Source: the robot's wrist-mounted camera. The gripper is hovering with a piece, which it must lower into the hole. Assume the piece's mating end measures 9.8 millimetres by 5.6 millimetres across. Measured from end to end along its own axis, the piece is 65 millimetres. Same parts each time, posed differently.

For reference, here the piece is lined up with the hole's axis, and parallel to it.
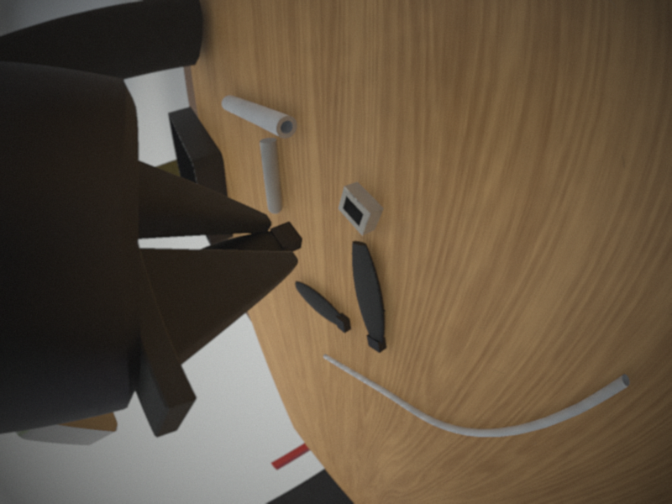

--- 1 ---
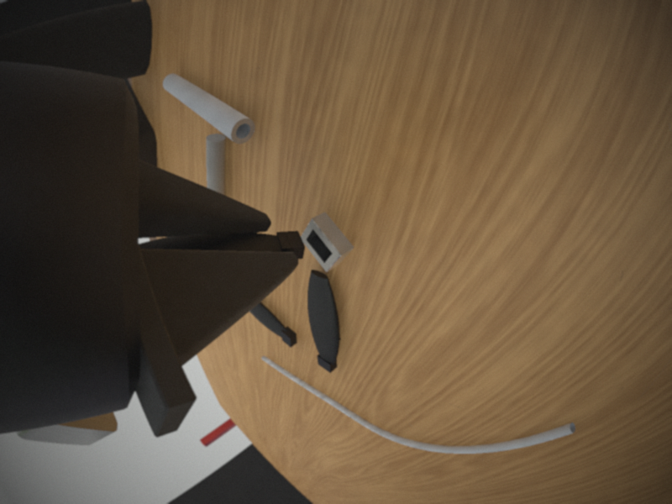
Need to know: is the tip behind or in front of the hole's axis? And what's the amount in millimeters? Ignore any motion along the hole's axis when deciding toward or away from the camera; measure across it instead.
1.2 mm behind

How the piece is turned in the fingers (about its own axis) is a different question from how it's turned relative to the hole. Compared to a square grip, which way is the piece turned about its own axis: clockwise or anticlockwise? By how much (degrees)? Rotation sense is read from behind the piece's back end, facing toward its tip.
11.0 degrees anticlockwise

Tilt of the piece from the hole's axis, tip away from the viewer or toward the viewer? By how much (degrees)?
14.8 degrees toward

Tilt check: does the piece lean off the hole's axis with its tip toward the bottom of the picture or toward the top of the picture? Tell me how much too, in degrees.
23.2 degrees down
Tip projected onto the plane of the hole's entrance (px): (312, 238)

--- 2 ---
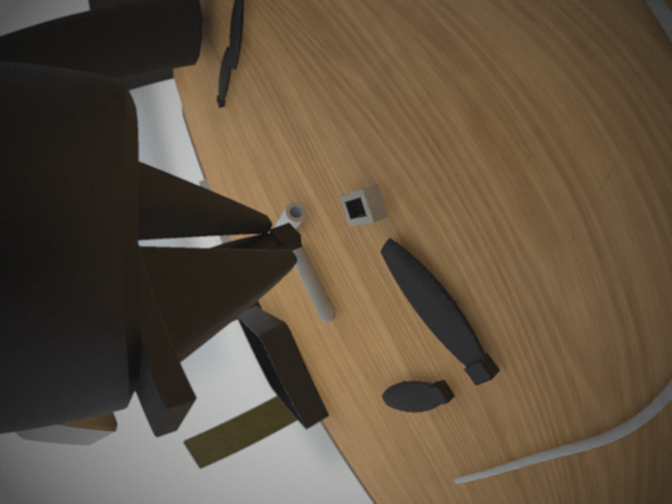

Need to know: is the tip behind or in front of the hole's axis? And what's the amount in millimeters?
6.2 mm behind

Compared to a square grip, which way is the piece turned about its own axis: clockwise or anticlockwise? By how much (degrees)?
17.5 degrees anticlockwise

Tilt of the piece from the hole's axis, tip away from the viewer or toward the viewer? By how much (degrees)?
2.8 degrees toward
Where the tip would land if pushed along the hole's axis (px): (348, 214)

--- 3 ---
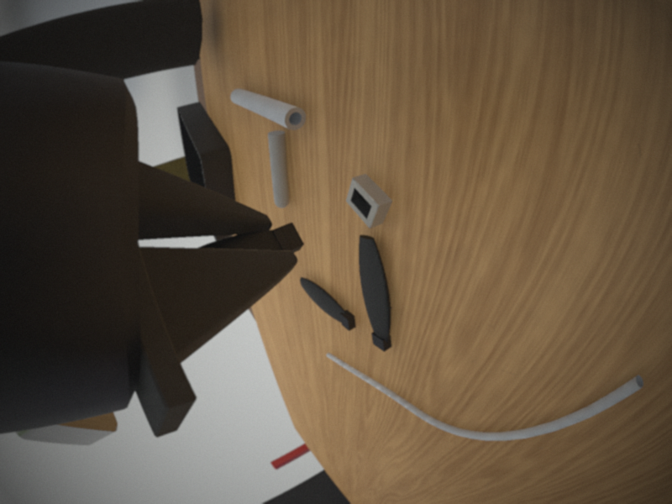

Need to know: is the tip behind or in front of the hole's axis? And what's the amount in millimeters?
3.6 mm behind

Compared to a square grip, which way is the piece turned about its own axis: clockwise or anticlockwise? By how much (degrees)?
19.0 degrees clockwise

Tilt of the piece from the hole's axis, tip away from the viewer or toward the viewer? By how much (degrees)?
1.2 degrees away

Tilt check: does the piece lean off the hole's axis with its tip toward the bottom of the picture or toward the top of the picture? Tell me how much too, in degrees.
1.5 degrees up
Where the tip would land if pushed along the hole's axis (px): (358, 212)

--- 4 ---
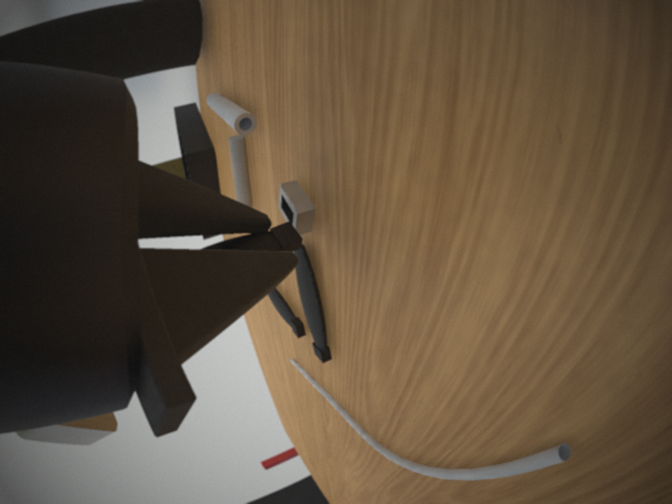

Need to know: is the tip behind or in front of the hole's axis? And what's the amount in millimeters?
7.8 mm in front

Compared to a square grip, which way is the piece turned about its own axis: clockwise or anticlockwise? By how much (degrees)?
0.0 degrees

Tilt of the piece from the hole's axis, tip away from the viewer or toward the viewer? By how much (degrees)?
3.4 degrees away

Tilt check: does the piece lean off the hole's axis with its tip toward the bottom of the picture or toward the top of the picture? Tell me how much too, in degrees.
4.7 degrees up
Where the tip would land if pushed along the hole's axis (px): (300, 232)

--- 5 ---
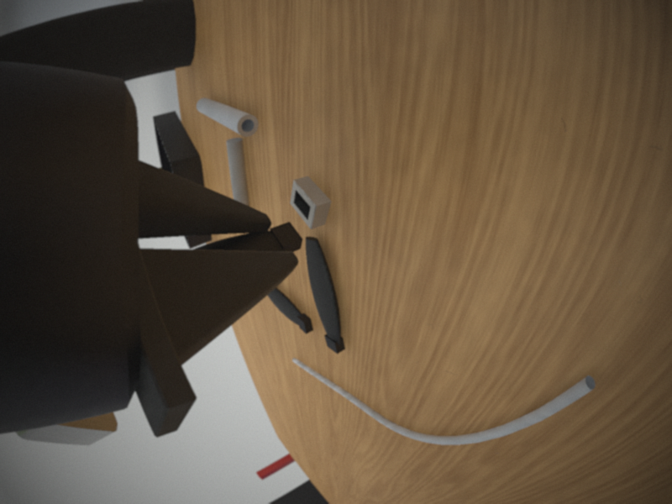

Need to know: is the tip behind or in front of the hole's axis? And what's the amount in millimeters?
8.8 mm in front

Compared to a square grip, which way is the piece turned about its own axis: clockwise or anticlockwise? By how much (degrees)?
0.0 degrees

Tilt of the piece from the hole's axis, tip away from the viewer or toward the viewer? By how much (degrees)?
0.0 degrees

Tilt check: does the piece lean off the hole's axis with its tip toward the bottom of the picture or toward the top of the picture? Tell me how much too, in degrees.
0.0 degrees
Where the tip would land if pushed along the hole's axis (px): (319, 225)

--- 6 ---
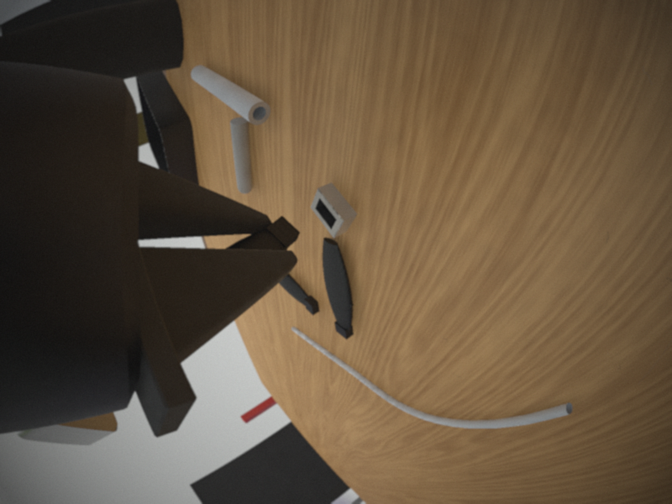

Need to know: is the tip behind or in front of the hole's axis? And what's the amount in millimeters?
1.2 mm in front

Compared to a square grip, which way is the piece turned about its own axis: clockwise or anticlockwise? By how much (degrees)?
13.7 degrees clockwise

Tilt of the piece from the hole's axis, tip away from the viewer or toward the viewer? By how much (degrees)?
5.6 degrees away

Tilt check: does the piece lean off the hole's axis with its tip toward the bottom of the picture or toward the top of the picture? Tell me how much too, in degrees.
12.3 degrees up
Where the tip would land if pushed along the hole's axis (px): (325, 210)

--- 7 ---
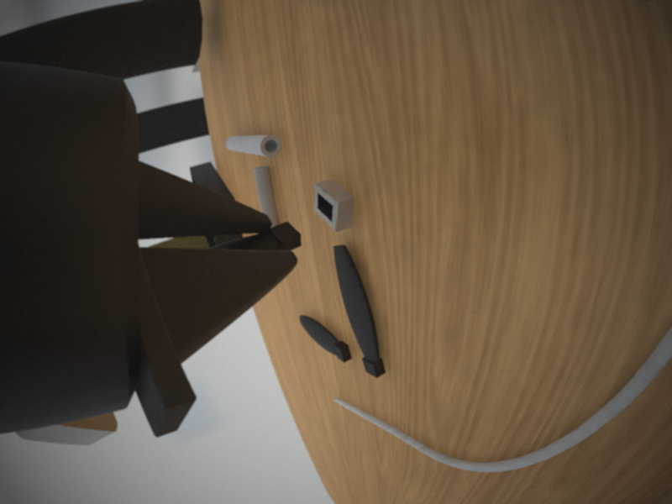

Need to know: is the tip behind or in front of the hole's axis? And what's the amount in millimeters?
1.1 mm in front

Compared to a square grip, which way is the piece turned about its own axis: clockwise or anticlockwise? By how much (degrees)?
13.7 degrees anticlockwise

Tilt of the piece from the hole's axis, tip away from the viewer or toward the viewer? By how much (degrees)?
2.6 degrees away

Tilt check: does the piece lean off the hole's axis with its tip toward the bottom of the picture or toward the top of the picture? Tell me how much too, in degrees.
4.1 degrees up
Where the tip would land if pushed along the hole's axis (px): (330, 221)
